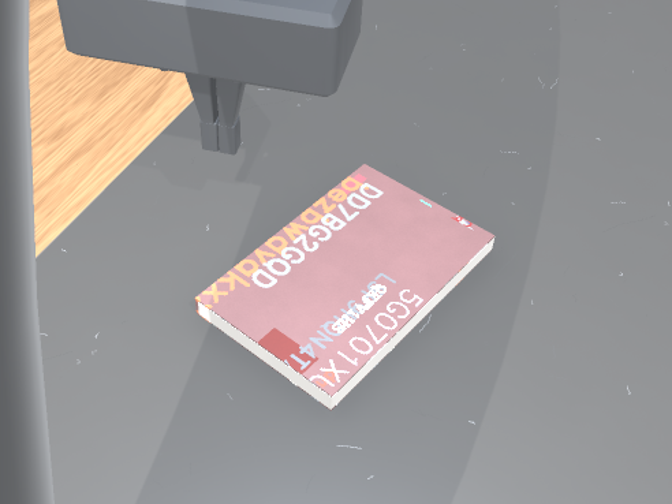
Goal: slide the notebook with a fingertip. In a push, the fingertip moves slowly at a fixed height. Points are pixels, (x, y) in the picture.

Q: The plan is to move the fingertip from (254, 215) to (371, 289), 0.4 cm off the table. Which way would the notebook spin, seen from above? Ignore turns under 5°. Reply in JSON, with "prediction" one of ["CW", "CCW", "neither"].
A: {"prediction": "neither"}
